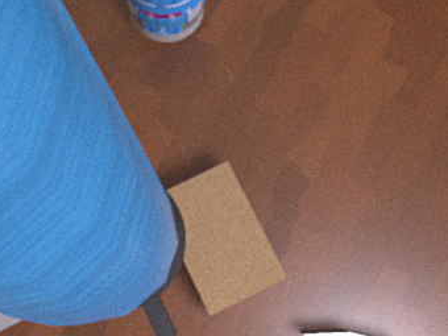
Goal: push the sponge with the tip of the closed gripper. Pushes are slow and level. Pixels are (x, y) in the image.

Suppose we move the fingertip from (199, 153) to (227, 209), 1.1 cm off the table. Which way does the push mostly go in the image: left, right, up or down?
down

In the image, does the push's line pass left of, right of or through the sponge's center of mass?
Right of it

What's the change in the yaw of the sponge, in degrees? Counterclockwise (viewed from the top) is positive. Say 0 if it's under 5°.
-11
